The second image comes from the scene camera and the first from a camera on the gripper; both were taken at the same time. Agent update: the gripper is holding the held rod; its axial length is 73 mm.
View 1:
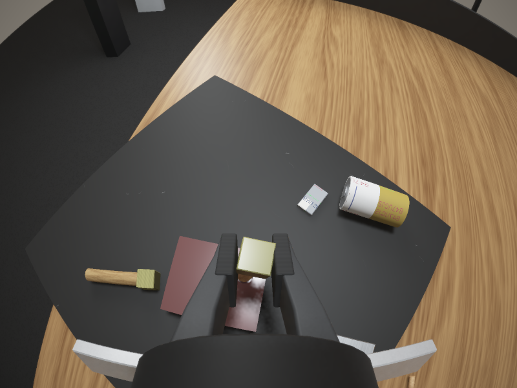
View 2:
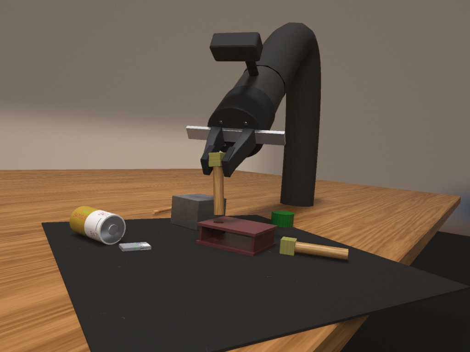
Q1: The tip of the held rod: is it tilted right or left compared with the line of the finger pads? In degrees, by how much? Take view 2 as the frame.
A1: 7 deg right
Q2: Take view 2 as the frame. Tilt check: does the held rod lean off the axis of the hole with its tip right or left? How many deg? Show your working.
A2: Tip at (219, 214)
50 mm back along its center line: (218, 172)
If it were straight, that would be at (222, 172)
The difference has a component of 4.0 px left
At about 0.85 px/mm, that's 4.0 / 0.85 = 4.7 mm
Its top leans asin(4.7 / 50) = 5° that way, so its tip points right
Answer: 5 deg right
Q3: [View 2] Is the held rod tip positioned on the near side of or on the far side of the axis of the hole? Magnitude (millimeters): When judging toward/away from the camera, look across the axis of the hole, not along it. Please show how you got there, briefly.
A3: Tip at (219, 214), hole at (218, 222)
Gap along the axis ≈ 9.5 mm
Pushed straight in, it lands at (218, 222)
Its miss has a component of 0.0 px to the far side
Scale that way ≈ 0.17 px/mm
Offset = 0.0 / 0.17 = 0.0 mm
Answer: 0.0 mm
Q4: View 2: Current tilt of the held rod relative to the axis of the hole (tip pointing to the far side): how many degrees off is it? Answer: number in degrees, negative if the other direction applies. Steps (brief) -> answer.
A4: If it were straight, the held rod would be seen about 80° from end-on
It's seen about 85° from end-on
Its top leans 85 - 80 = 5° to the far side, so its tip points to the near side
Answer: -5
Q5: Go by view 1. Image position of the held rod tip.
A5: (244, 273)
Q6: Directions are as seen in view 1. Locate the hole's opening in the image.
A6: (244, 275)
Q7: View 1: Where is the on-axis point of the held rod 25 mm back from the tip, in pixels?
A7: (247, 269)
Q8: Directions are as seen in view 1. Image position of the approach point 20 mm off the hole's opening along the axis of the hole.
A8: (243, 271)
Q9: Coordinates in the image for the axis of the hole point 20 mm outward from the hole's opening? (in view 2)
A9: (219, 205)
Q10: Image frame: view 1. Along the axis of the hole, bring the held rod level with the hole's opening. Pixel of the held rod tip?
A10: (244, 275)
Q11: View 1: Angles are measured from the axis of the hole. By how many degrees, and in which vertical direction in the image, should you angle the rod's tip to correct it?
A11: 3° down
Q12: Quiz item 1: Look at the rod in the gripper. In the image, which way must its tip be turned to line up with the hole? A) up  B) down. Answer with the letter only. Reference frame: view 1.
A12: B
